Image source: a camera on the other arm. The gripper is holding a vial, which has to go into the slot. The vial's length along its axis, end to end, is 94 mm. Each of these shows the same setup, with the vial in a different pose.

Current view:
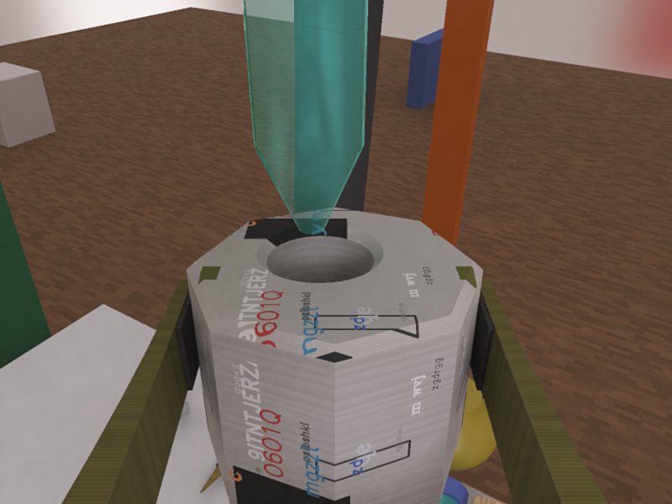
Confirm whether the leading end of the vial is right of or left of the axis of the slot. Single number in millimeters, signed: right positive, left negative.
-2

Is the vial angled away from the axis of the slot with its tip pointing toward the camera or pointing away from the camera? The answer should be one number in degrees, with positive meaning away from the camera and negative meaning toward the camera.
5

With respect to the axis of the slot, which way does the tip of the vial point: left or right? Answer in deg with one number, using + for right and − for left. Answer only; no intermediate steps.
0
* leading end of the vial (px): (311, 228)
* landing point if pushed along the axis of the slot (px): (311, 241)

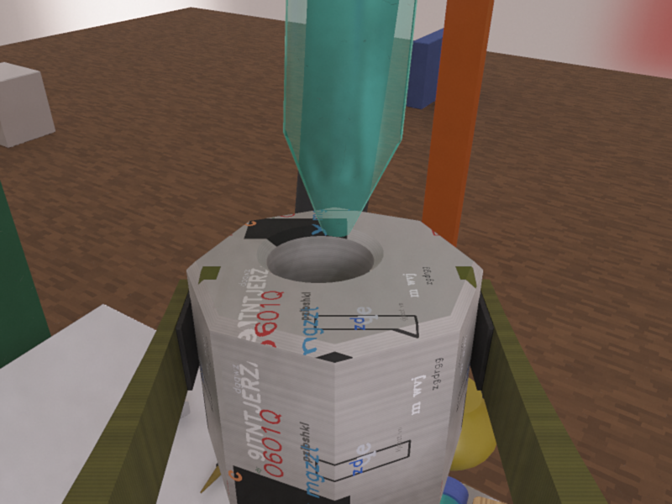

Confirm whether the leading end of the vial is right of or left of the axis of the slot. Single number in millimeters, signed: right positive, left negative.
3

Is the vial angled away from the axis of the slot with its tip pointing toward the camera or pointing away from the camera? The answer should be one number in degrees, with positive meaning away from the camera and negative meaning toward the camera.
-1

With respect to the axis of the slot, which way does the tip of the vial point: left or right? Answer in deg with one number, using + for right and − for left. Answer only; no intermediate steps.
-3
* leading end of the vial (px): (336, 231)
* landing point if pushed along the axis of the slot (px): (336, 263)

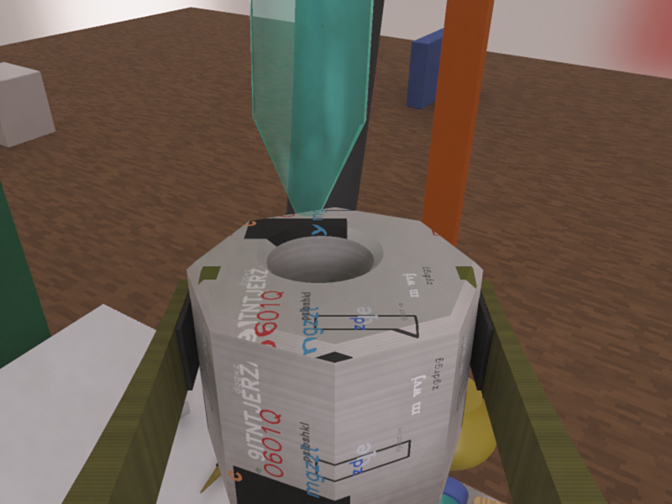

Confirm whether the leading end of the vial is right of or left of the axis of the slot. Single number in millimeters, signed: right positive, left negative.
-3

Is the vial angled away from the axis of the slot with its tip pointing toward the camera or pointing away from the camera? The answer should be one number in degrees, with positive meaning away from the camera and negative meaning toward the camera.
-1

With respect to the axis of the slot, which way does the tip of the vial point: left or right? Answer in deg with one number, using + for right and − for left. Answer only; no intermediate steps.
-2
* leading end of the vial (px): (307, 211)
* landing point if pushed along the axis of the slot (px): (308, 248)

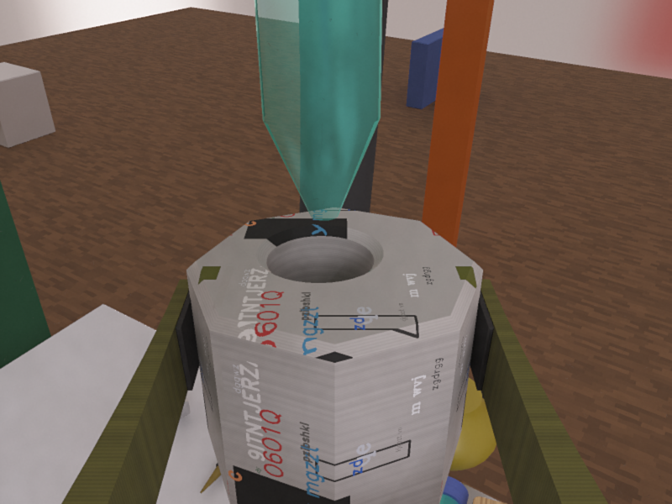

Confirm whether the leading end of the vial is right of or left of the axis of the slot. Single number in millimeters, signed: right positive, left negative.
1

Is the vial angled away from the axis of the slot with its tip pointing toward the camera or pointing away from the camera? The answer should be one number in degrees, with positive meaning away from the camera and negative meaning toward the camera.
-2

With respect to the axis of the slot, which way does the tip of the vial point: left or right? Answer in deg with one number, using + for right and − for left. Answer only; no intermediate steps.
1
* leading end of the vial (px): (324, 215)
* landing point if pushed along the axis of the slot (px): (324, 258)

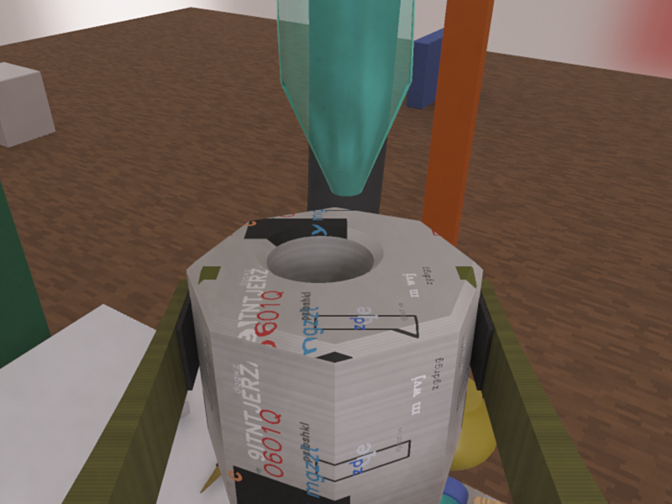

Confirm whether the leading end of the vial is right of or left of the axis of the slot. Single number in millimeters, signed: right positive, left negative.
5

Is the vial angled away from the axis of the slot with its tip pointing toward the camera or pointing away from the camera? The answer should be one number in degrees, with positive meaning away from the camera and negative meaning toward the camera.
0

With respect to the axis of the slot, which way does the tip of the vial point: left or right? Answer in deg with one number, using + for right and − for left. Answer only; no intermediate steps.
1
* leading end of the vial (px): (346, 190)
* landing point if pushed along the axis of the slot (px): (345, 276)

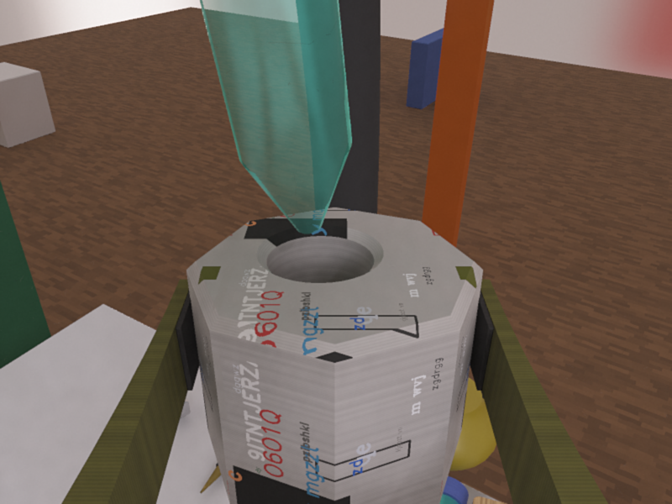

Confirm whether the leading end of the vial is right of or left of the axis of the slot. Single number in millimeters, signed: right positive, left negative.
-2

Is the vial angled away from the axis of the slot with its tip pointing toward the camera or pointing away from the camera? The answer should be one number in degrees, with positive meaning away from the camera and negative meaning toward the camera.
14

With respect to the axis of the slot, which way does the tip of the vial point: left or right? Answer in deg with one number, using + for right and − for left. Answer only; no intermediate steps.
7
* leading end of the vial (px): (308, 225)
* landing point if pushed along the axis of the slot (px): (309, 245)

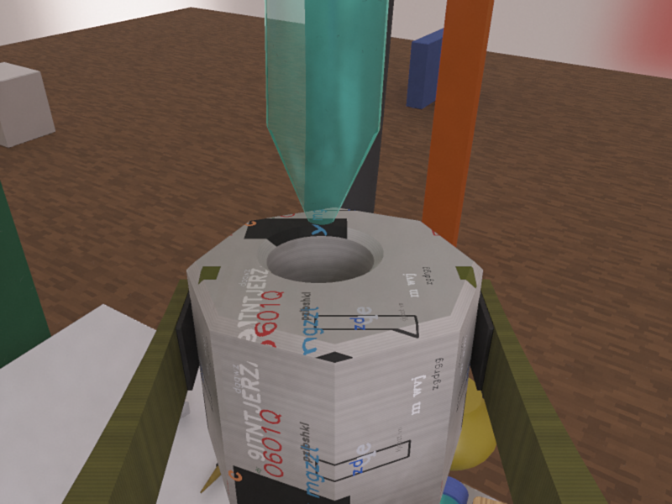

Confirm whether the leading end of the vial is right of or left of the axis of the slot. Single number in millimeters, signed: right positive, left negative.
0

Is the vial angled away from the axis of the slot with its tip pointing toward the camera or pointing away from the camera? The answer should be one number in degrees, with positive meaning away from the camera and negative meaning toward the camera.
-1

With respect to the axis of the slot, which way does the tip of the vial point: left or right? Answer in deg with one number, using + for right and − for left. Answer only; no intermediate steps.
-2
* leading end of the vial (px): (320, 219)
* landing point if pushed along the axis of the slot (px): (321, 250)
